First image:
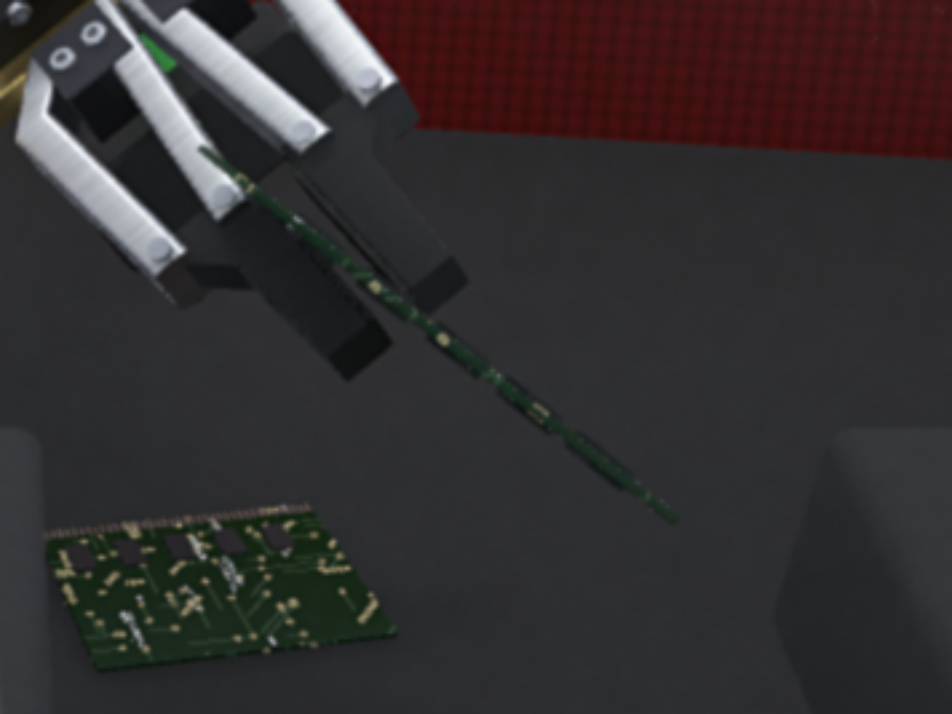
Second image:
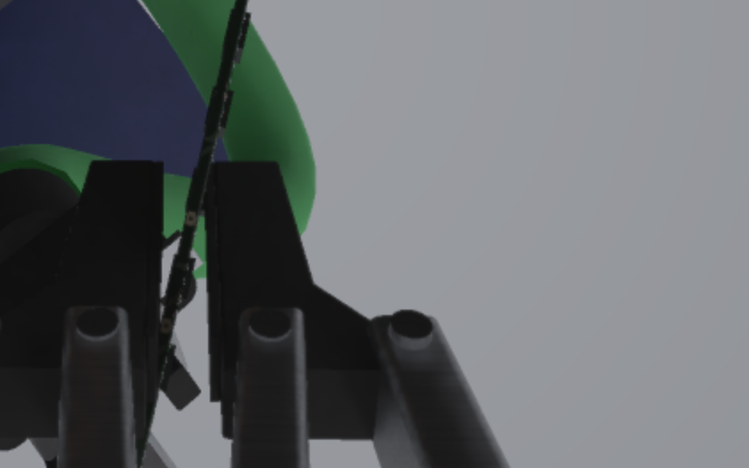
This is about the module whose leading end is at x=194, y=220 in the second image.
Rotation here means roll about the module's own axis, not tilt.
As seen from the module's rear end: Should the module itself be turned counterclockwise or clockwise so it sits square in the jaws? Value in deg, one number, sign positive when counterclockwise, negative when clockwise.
13
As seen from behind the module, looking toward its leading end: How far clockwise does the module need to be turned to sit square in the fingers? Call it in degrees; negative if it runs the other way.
-13
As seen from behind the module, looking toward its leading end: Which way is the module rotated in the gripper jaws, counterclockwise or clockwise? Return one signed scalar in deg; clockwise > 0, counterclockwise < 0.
13
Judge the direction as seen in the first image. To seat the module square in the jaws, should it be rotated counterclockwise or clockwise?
clockwise
